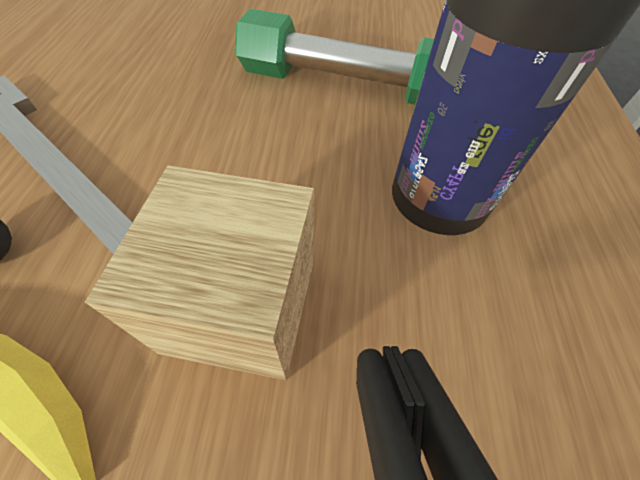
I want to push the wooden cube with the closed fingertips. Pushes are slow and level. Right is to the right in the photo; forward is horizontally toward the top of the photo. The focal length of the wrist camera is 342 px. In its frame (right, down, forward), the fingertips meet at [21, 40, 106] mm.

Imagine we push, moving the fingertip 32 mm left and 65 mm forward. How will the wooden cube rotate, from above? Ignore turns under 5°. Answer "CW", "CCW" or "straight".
CCW

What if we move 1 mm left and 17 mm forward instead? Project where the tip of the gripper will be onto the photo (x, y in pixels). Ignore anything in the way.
[381, 315]

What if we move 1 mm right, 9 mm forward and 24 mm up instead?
[407, 313]

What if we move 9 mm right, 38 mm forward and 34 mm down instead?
[386, 297]

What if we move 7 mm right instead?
[411, 368]

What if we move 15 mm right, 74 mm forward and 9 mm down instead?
[399, 201]

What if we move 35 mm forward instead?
[378, 268]
